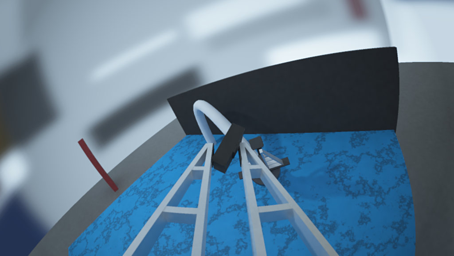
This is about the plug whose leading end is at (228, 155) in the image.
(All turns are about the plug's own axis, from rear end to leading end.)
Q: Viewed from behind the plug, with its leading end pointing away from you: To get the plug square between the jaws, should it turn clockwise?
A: no
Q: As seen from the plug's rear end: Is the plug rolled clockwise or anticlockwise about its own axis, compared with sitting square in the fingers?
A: clockwise
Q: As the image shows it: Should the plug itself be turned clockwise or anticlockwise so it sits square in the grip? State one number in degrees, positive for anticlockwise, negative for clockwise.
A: 28
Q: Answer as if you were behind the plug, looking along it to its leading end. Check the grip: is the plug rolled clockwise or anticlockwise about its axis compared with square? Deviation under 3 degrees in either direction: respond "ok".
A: clockwise
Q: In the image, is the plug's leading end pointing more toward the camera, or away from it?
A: away
